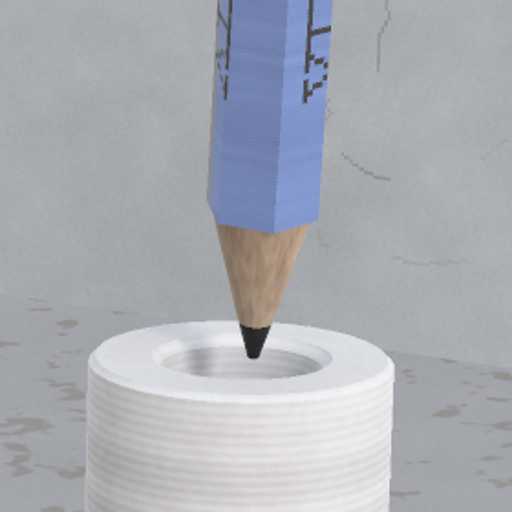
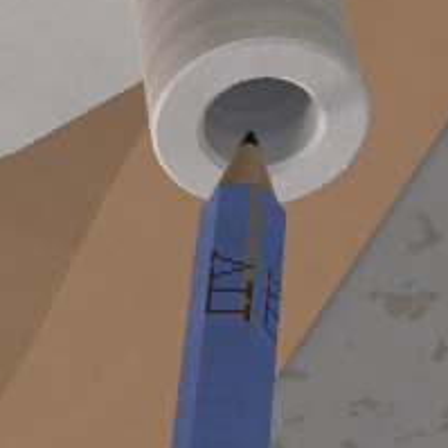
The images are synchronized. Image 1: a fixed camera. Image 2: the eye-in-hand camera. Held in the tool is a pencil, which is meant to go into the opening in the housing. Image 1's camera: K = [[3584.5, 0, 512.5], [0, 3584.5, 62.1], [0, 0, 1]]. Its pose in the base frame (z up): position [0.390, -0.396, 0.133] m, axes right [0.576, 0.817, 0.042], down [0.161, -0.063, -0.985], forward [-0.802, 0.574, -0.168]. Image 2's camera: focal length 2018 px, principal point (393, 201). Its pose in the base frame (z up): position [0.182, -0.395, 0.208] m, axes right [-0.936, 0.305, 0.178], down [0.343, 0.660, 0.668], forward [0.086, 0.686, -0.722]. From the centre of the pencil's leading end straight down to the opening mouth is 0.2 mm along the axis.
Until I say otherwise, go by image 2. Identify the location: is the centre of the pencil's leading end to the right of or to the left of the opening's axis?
left
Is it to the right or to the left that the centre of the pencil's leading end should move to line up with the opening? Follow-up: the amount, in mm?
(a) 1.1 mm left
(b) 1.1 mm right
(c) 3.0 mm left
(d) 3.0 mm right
b
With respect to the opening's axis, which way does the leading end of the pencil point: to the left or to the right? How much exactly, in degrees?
right, 11°
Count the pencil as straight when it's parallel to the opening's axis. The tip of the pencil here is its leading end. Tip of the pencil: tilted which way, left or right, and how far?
11° to the right
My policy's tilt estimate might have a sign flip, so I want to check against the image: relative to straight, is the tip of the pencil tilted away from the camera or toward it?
The tip is tilted away from the camera.
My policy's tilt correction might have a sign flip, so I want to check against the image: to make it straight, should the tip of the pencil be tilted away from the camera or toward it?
The tip should be tilted toward the camera.
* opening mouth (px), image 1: (242, 356)
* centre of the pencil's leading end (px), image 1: (253, 356)
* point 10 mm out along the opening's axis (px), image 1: (246, 198)
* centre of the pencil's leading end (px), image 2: (250, 134)
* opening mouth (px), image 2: (262, 127)
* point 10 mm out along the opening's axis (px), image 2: (278, 205)
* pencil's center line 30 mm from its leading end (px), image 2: (225, 393)
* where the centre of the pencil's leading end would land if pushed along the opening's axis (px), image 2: (250, 133)
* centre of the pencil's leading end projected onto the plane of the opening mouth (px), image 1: (253, 360)
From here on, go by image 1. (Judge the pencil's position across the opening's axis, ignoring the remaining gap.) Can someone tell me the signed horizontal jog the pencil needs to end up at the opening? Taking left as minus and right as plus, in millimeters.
-0.7 mm
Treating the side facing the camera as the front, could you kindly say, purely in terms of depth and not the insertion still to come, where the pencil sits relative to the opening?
In front of it
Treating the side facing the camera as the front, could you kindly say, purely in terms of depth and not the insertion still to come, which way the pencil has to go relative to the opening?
Toward the back
